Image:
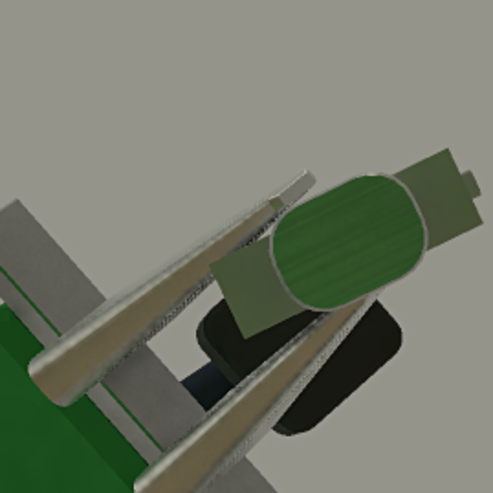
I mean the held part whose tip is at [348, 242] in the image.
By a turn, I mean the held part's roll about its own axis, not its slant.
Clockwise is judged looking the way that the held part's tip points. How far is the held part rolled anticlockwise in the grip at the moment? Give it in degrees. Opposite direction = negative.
16
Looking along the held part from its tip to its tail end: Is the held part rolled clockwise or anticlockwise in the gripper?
Clockwise
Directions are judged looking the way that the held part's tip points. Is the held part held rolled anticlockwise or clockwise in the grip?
Anticlockwise
